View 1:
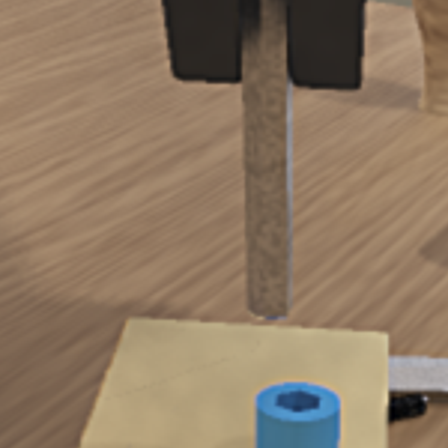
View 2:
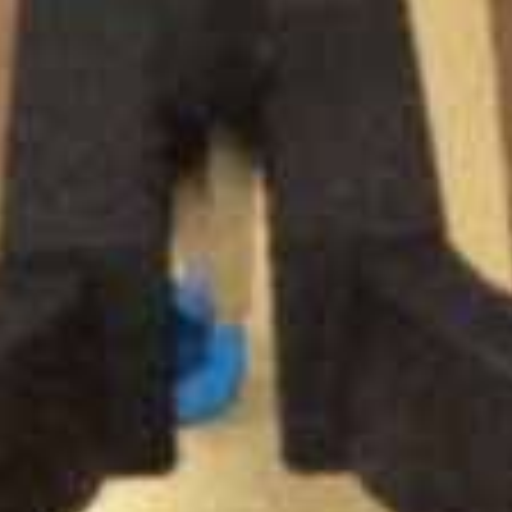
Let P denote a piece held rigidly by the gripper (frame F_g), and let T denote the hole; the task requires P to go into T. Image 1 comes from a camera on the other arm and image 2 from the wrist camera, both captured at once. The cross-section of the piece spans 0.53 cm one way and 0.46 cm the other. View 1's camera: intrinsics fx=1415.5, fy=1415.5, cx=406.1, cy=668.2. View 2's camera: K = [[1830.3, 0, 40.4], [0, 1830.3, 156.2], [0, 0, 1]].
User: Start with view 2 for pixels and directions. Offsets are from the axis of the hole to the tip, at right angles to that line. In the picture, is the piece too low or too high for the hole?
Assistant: It's too high in the picture.
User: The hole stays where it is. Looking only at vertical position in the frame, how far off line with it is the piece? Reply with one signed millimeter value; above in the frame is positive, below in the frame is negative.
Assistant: +1.0 mm
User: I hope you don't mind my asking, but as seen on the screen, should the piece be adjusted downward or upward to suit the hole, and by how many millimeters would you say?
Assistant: Downward, 1.0 mm
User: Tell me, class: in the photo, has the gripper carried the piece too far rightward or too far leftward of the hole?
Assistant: It has carried it too far rightward.
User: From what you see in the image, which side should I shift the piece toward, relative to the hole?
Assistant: The left
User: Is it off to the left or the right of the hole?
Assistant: right
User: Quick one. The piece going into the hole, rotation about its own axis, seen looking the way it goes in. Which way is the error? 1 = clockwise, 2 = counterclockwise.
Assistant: 1
